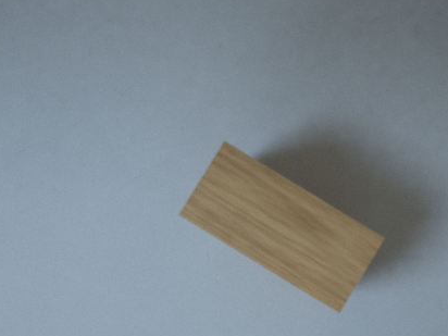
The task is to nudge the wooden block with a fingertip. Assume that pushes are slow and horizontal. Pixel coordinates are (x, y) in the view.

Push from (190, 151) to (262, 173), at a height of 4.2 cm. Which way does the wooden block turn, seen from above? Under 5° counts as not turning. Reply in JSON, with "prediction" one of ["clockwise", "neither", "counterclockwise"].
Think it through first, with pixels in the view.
In the view, it goes mostly right.
The center of mass is at (281, 228).
The push's line passes above the center of mass.
Pushing right, above the center of mass, turns it clockwise.
Answer: {"prediction": "clockwise"}
